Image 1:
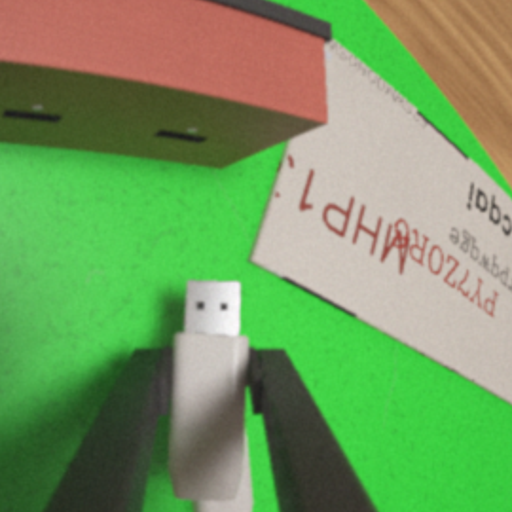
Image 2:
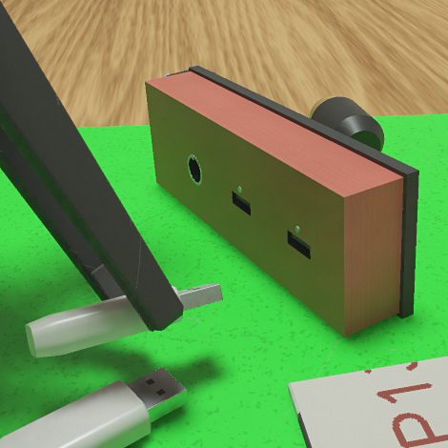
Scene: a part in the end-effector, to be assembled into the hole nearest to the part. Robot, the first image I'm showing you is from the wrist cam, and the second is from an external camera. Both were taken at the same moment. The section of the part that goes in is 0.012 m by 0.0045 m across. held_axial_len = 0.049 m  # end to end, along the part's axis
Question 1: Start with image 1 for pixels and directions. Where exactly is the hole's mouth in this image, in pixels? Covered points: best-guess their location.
[181, 136]
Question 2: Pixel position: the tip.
[213, 282]
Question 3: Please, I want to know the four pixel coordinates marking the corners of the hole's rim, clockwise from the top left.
[152, 135], [160, 129], [209, 137], [199, 143]
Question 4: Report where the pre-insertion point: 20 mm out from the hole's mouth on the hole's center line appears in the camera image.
[179, 221]
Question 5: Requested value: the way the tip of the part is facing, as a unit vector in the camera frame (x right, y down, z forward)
[0.04, -1.00, 0.09]
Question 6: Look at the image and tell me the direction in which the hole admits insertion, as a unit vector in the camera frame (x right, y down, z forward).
[0.00, -1.00, 0.00]
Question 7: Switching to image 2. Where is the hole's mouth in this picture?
[298, 244]
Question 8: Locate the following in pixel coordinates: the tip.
[214, 292]
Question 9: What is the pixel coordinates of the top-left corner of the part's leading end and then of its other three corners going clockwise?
[205, 284], [220, 283], [223, 300], [208, 300]
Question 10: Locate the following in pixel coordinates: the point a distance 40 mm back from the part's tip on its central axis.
[66, 331]
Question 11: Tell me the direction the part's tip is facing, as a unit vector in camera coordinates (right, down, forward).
[0.89, -0.17, 0.43]
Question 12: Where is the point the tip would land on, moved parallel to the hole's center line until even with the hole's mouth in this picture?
[314, 254]
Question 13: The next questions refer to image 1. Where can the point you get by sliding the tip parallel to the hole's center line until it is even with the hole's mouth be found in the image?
[213, 141]
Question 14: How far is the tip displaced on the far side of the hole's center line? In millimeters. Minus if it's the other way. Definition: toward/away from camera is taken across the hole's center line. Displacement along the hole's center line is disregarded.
+3.3
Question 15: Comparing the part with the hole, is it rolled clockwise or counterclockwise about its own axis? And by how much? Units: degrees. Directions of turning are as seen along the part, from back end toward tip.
Counterclockwise, 29.1 degrees
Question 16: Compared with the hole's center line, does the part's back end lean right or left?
Left
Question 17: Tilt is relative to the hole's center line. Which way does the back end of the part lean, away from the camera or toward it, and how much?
Toward the camera, 5.0 degrees.
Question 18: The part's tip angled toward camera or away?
away
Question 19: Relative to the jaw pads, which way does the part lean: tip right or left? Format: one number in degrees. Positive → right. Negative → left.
+2.4
